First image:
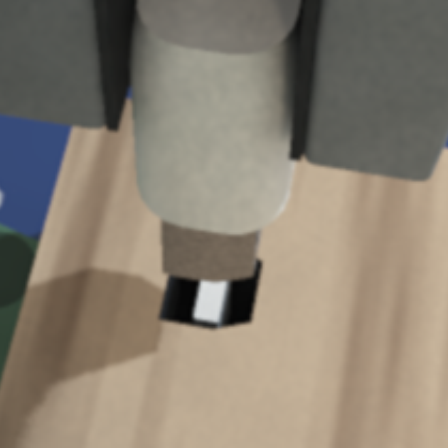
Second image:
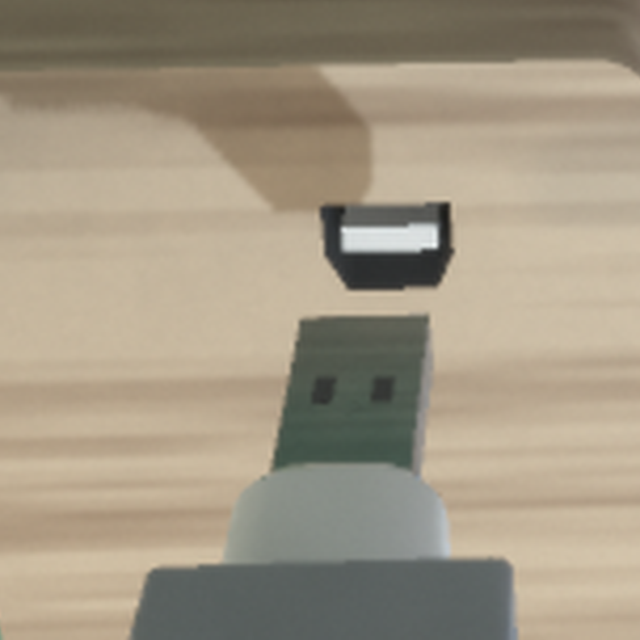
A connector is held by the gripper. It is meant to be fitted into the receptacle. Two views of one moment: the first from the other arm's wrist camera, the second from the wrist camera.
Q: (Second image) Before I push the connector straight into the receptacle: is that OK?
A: Yes. It's lined up and straight, so guide it straight in.
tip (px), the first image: (215, 240)
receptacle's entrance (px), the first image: (212, 283)
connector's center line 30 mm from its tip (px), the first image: (220, 25)
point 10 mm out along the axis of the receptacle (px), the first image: (213, 229)
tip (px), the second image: (369, 353)
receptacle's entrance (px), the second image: (388, 247)
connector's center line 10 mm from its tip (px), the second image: (348, 494)
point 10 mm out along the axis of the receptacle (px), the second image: (370, 370)
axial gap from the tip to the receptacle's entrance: 9 mm
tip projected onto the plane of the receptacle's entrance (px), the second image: (385, 250)
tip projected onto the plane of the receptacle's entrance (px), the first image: (214, 286)
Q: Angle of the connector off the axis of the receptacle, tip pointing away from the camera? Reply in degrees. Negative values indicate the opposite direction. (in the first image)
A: 0
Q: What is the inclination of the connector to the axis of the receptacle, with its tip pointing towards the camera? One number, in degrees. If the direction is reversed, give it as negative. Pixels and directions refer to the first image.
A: 0
